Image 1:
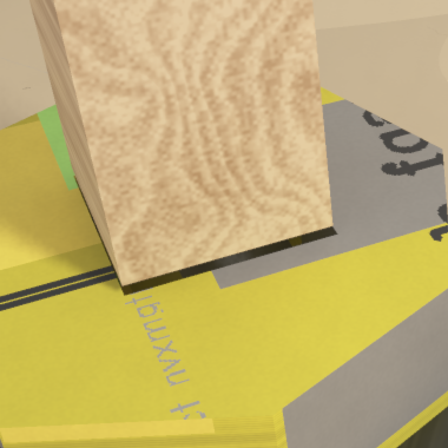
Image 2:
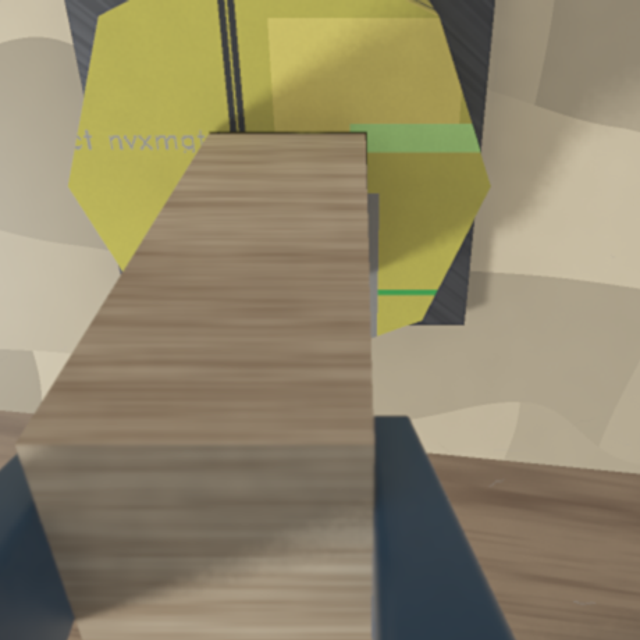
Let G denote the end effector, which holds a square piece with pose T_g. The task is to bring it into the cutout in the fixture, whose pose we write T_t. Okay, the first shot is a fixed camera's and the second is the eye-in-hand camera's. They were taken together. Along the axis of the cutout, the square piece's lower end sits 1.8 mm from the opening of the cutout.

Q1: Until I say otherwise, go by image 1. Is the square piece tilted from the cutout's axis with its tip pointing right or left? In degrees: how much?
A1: 0.0 deg
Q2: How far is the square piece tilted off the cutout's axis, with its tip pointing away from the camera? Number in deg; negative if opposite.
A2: 0.0
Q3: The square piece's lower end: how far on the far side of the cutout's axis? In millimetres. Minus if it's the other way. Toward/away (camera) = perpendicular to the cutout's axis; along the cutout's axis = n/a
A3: -0.2
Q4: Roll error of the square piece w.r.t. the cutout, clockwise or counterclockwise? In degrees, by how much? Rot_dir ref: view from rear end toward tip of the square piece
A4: 0.0 deg
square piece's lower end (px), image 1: (199, 196)
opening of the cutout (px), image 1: (202, 204)
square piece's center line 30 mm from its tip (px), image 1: (170, 32)
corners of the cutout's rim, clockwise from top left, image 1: (73, 175), (267, 127), (337, 234), (124, 295)
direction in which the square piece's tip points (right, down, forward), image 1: [-0.02, 0.76, 0.65]
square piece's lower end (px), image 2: (291, 211)
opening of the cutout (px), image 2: (292, 209)
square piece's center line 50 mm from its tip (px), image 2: (269, 312)
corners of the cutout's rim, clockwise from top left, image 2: (208, 131), (367, 131), (366, 278), (225, 278)
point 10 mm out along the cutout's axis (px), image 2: (289, 225)
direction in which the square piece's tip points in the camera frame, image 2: [0.00, -0.59, 0.81]
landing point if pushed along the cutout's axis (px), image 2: (291, 208)
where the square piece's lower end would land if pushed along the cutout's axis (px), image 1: (200, 205)
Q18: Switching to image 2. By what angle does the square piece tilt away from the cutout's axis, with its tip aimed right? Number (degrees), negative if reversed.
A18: 0.0
